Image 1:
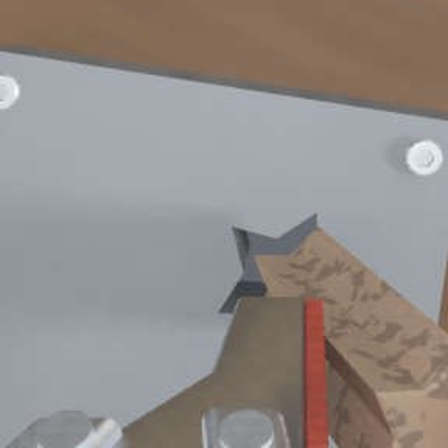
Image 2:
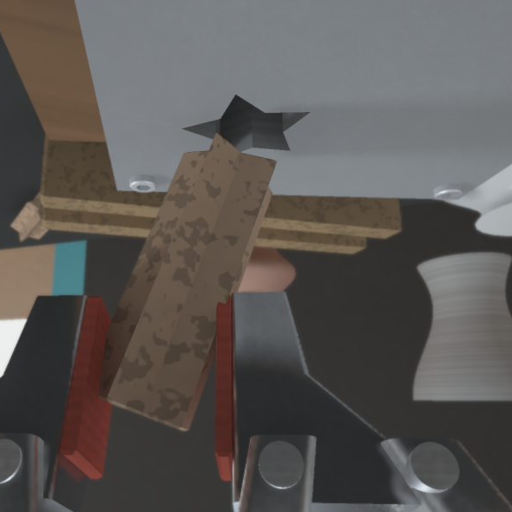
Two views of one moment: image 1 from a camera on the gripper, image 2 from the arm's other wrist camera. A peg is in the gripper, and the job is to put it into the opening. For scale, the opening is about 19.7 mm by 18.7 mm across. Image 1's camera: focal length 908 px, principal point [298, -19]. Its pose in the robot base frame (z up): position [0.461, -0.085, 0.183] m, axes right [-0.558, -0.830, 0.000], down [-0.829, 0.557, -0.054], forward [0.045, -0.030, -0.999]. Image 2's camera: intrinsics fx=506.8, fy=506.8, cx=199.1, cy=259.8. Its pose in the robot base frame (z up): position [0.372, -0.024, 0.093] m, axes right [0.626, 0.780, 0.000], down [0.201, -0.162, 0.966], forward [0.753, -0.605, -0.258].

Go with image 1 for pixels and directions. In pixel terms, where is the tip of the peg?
[298, 284]

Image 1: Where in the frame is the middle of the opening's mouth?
[283, 279]

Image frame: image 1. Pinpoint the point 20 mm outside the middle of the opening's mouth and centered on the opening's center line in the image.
[280, 324]

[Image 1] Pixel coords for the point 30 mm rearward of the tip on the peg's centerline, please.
[395, 387]

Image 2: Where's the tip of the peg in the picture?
[234, 164]

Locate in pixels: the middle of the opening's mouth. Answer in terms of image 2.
[247, 131]

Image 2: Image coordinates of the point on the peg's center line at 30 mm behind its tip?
[163, 345]

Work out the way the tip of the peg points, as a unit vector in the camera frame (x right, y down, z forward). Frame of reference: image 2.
[0.34, -0.89, 0.30]

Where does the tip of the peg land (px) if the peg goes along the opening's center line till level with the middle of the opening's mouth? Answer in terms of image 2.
[233, 133]

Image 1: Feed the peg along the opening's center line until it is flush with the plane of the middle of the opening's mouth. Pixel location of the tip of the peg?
[298, 274]

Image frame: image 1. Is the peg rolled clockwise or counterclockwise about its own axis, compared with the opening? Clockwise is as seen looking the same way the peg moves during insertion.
counterclockwise

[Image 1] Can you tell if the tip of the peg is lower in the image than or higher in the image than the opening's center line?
higher

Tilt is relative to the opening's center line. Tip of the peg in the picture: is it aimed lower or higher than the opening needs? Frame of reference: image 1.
higher

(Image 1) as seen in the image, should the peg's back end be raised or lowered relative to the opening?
it should be raised.

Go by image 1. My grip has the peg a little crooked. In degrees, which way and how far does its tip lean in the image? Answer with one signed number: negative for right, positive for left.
19.7°

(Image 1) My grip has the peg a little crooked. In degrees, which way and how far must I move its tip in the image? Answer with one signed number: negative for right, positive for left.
-19.7°
